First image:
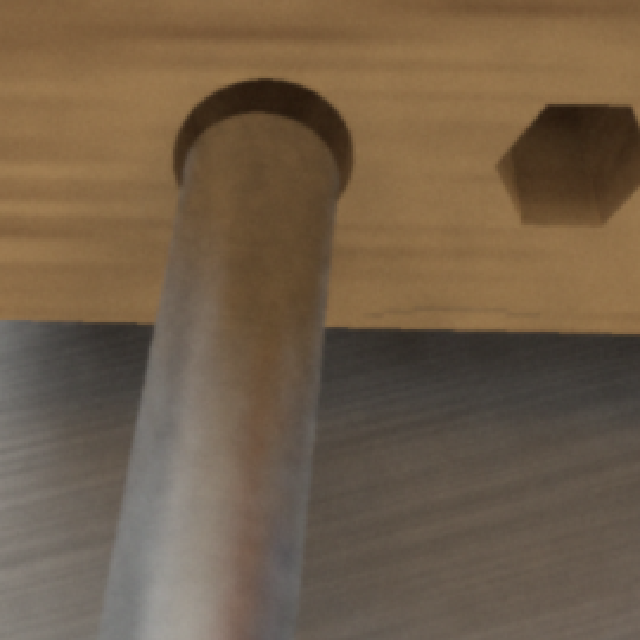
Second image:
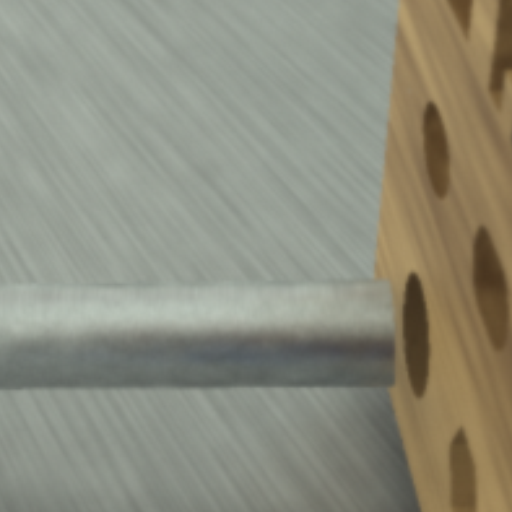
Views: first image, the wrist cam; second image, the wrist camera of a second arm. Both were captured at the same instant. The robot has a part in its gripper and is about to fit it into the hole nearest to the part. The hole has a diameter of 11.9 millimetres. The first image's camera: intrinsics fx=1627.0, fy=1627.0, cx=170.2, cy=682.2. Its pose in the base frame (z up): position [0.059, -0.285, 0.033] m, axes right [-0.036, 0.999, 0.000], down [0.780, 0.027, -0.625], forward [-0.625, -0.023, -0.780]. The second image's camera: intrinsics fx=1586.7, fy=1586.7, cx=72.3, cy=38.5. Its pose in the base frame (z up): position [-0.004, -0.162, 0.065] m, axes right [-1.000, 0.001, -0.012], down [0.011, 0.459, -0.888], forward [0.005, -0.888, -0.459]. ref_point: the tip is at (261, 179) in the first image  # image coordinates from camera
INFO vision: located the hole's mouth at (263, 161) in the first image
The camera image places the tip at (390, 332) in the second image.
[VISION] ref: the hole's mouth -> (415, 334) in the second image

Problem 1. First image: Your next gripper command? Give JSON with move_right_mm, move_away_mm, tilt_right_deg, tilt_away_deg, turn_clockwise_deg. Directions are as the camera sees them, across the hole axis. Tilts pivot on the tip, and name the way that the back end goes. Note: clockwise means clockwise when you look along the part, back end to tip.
{"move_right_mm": 0.1, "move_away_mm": 0.2, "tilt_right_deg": 5, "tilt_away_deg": -4, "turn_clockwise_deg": 0}
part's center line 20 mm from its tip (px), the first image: (229, 400)
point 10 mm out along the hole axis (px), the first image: (263, 254)
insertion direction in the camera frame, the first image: [0.04, -0.78, 0.63]
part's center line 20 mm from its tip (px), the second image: (179, 334)
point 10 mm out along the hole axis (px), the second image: (310, 335)
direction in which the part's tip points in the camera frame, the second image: [0.99, -0.03, -0.11]
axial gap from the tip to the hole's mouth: 2.4 mm
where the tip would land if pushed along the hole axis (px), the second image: (415, 332)
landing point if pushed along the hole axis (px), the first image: (261, 158)
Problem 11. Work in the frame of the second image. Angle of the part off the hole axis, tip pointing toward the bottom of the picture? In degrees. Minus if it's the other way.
0.0
